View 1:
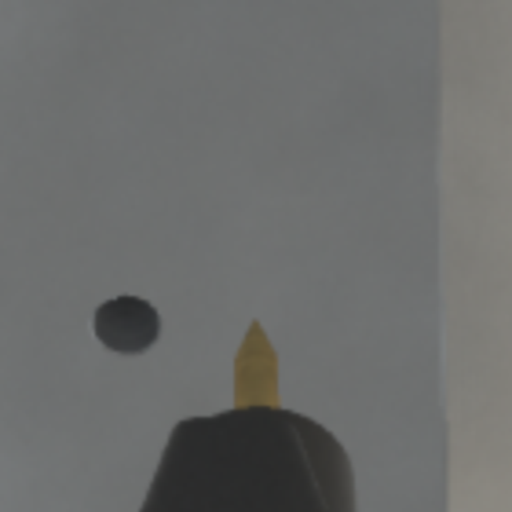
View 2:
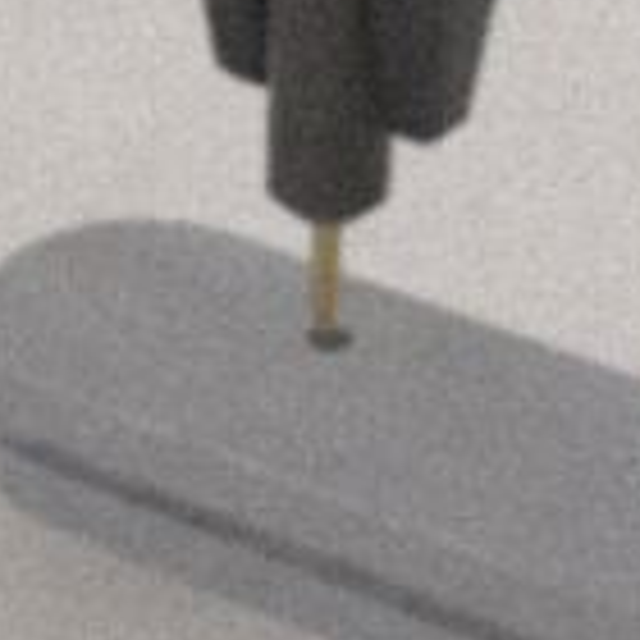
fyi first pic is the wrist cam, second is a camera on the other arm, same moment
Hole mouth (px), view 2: (329, 337)
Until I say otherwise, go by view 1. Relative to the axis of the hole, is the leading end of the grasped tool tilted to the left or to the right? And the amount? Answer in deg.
0 degrees
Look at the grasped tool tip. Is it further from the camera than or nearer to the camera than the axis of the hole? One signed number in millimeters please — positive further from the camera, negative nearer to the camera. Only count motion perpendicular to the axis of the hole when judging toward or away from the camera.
-5.2
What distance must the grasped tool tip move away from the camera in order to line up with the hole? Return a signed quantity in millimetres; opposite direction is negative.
5.2
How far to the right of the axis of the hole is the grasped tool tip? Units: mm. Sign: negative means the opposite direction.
8.7
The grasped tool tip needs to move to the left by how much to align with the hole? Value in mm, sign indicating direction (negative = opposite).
8.7
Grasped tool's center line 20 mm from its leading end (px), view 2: (329, 150)
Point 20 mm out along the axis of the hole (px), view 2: (336, 158)
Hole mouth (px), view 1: (126, 326)
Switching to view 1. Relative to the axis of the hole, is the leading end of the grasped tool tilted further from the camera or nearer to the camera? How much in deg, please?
0 degrees
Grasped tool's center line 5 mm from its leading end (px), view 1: (256, 369)
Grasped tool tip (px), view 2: (323, 338)
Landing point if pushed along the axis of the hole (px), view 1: (254, 265)
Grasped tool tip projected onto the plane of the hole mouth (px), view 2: (320, 395)
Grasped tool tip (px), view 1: (255, 322)
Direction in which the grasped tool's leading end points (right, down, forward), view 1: [0.00, -0.35, 0.94]
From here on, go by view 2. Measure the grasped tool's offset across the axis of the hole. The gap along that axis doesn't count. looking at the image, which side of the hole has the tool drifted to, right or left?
left
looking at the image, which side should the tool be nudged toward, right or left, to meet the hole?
right
